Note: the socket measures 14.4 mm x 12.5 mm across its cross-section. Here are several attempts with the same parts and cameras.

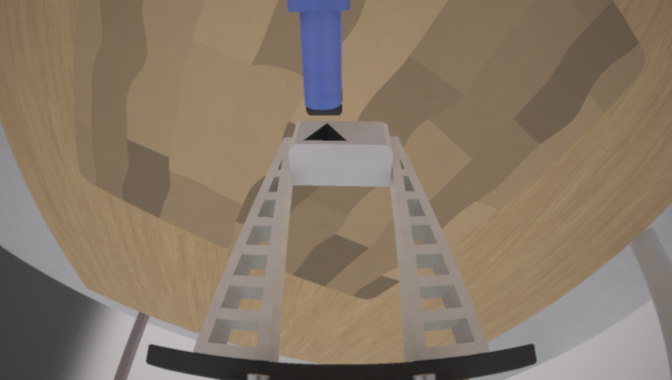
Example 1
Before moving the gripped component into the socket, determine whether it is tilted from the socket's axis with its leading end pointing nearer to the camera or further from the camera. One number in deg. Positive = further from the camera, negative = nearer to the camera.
0
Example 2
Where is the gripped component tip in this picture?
(325, 111)

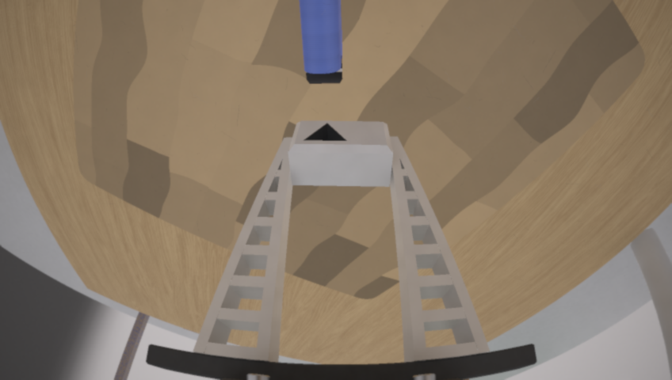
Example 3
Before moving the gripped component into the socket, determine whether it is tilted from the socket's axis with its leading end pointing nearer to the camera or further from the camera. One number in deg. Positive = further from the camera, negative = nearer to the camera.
-1
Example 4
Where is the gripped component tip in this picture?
(325, 80)

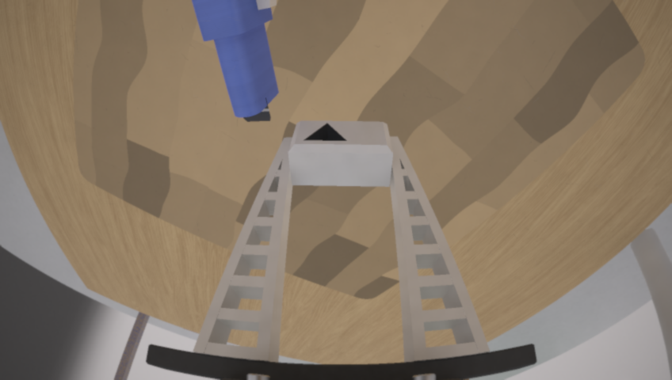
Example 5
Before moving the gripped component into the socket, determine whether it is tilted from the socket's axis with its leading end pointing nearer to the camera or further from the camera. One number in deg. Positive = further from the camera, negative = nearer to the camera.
-2
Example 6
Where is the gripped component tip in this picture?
(261, 117)

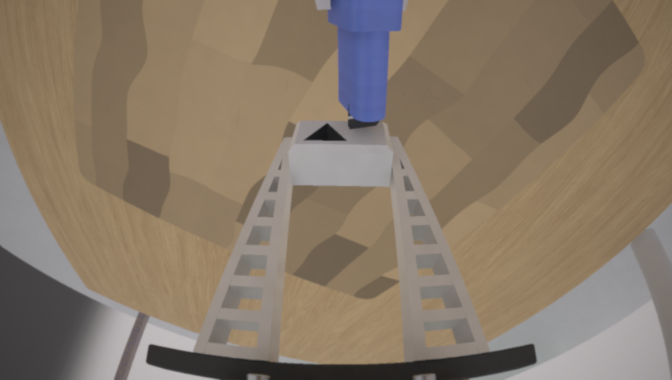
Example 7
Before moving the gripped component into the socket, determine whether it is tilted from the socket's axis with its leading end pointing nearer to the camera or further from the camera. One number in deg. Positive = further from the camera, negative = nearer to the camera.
-2
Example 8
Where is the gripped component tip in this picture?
(360, 124)

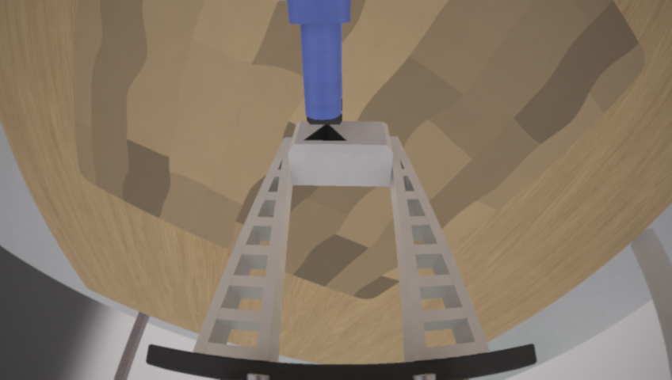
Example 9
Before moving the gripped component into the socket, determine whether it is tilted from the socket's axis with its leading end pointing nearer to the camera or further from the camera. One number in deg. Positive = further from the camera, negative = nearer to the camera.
0
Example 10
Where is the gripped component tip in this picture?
(325, 120)

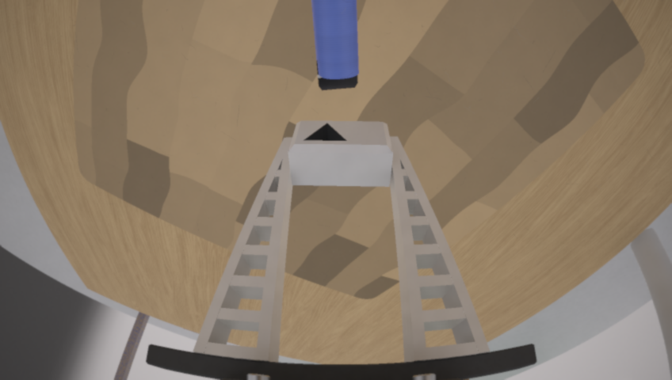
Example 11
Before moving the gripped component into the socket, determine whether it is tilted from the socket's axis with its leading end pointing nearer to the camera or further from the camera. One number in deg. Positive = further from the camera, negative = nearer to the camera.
0
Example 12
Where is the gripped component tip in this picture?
(337, 85)

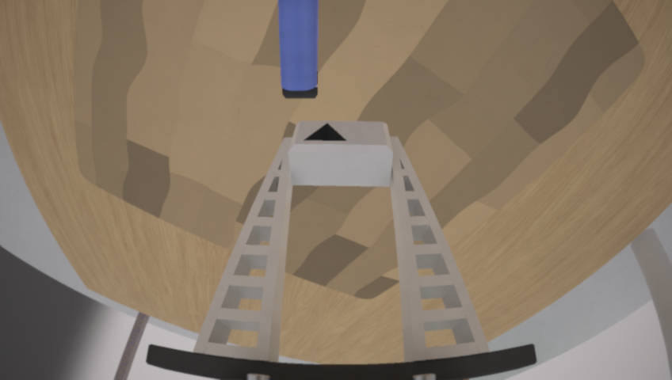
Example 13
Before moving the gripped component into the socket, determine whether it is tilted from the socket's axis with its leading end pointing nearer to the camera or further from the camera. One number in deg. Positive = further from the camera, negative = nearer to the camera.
0
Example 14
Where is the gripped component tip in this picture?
(300, 95)

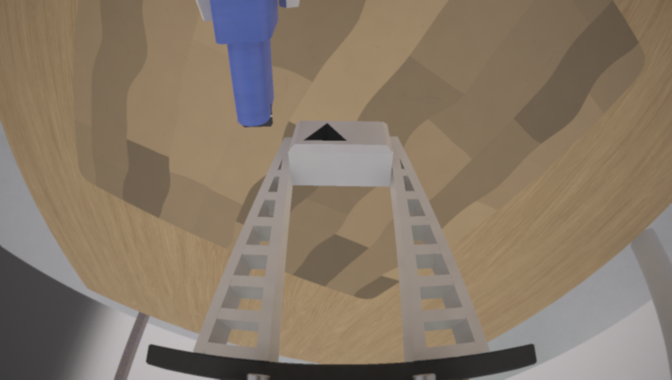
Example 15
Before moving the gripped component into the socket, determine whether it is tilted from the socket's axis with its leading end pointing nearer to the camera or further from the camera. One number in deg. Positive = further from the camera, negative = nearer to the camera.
6
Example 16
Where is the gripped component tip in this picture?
(258, 122)
